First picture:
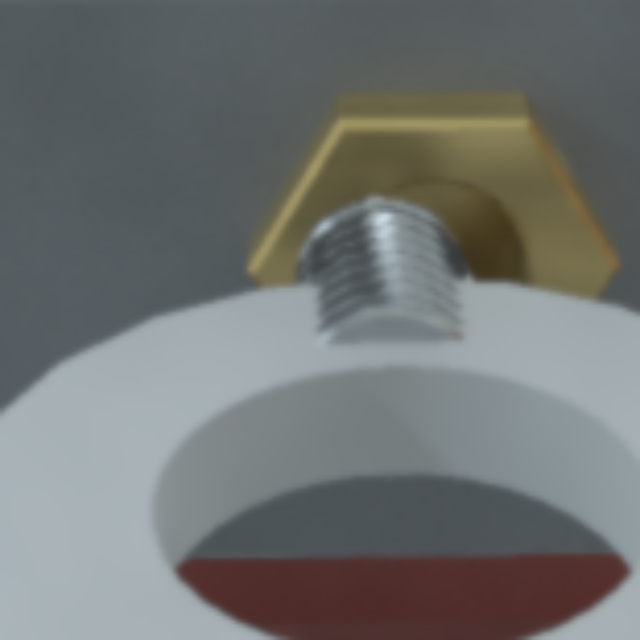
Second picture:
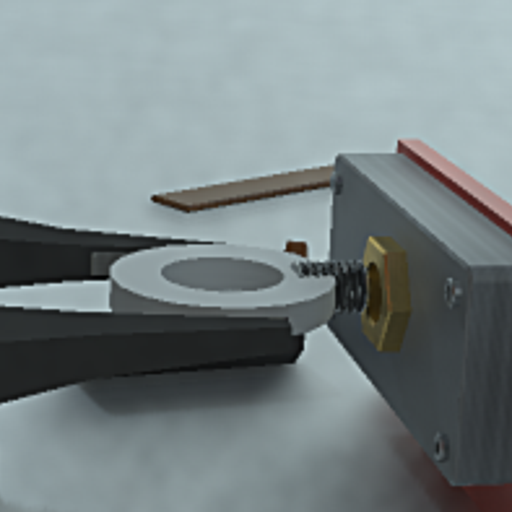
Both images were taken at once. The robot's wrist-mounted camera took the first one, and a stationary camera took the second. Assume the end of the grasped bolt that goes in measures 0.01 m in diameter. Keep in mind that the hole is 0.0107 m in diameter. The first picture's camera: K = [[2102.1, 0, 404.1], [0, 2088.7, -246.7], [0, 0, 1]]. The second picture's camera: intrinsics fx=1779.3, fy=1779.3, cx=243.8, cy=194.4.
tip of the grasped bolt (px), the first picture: [380, 274]
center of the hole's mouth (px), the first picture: [434, 272]
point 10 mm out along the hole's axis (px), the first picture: [440, 361]
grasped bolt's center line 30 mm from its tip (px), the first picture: [407, 606]
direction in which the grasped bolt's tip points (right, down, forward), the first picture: [-0.05, -0.24, 0.97]
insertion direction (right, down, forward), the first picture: [-0.02, -0.23, 0.97]
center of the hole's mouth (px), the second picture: [372, 293]
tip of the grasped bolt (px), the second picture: [362, 286]
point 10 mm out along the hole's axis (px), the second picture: [319, 294]
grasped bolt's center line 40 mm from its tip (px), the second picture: [146, 292]
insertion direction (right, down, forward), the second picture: [0.98, -0.01, 0.20]
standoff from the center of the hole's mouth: 1.1 mm
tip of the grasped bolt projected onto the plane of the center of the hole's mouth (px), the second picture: [368, 286]
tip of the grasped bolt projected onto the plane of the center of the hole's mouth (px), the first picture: [380, 265]
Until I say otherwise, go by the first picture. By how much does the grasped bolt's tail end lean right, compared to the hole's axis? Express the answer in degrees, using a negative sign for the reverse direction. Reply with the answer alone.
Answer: 2
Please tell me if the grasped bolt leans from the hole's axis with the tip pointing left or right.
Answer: left
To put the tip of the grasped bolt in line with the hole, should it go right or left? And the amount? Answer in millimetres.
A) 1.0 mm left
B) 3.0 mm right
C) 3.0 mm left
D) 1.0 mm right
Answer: B
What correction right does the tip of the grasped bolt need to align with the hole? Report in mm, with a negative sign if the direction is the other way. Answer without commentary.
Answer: 3.0
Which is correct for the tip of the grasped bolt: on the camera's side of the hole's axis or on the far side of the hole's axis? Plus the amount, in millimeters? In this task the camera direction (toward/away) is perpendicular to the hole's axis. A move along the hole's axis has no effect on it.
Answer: camera's side, 0.6 mm
